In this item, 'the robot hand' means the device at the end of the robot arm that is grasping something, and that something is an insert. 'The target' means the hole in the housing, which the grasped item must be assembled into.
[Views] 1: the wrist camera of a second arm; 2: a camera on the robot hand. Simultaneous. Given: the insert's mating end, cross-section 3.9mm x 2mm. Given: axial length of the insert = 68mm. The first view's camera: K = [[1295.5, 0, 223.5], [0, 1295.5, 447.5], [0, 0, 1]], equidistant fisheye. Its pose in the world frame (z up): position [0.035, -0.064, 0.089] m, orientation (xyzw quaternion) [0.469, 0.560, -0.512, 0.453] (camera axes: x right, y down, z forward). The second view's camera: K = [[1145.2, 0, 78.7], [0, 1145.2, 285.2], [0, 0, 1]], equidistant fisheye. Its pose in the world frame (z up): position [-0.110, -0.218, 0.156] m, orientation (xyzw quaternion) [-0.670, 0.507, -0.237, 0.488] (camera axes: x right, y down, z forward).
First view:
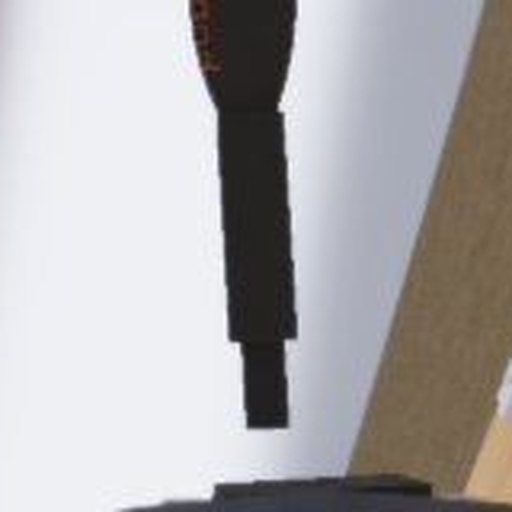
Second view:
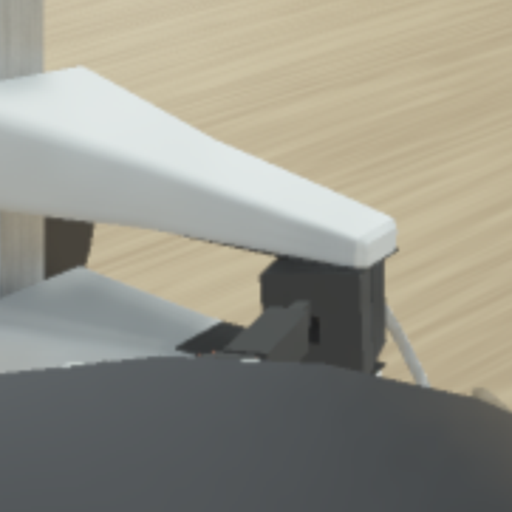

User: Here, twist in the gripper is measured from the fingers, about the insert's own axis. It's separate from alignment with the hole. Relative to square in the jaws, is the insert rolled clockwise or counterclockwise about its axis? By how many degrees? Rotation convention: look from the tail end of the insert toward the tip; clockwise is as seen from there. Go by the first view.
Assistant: 0 degrees
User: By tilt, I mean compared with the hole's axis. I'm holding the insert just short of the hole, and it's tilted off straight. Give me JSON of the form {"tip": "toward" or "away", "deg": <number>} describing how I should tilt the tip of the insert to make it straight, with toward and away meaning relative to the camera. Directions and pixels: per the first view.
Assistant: {"tip": "toward", "deg": 2}
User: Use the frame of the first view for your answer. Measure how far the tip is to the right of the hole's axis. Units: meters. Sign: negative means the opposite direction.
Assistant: -0.004
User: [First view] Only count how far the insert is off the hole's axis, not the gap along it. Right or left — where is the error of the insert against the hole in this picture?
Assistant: Left
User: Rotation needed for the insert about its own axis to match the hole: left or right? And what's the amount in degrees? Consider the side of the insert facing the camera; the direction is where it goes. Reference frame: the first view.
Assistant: right, 3 degrees
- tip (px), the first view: (267, 429)
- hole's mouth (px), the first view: (316, 483)
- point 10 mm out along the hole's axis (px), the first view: (311, 371)
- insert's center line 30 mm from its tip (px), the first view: (247, 96)
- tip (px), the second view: (303, 313)
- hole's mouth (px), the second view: (311, 330)
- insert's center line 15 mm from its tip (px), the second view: (274, 343)
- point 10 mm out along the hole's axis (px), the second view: (296, 350)
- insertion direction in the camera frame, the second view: [0.40, -0.26, 0.88]
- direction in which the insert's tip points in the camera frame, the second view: [0.43, -0.25, 0.87]
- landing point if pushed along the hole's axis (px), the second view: (310, 304)
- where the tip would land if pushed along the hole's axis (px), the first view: (269, 485)
